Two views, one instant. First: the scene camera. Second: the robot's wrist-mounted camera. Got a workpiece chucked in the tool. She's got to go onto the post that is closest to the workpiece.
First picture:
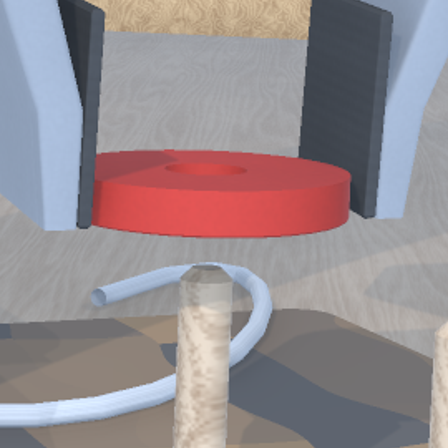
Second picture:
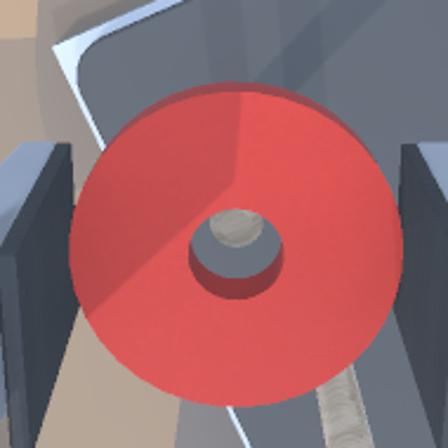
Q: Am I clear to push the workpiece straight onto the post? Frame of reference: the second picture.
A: Yes. It's lined up and straight, so guide it straight on.
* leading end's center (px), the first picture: (204, 213)
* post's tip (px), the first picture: (206, 267)
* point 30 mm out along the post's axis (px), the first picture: (215, 60)
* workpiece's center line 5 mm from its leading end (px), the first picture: (205, 179)
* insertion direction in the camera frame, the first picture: [-0.04, 1.00, 0.08]
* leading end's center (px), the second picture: (236, 235)
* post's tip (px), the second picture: (236, 226)
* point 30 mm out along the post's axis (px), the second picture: (238, 326)
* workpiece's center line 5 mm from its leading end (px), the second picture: (236, 250)
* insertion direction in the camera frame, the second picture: [-0.01, -0.19, 0.98]
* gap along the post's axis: 7.6 mm
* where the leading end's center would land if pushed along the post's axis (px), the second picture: (235, 215)
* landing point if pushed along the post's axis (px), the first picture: (202, 265)
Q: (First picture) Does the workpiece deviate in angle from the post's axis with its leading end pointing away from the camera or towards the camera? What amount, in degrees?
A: 0°
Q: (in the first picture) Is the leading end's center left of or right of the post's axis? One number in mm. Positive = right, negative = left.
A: -0.7
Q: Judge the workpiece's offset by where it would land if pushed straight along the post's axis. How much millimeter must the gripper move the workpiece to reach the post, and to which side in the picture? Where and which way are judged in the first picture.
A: 0.7 mm to the right
